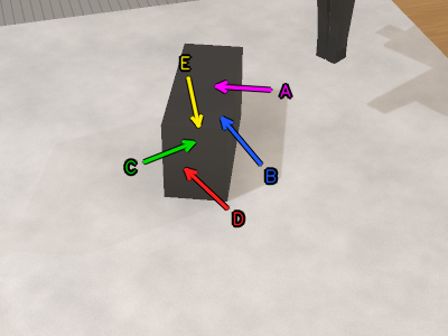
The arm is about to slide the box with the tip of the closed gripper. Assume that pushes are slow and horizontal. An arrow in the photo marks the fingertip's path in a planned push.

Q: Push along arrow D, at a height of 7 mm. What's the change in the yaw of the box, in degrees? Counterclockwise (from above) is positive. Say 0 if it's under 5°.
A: -19
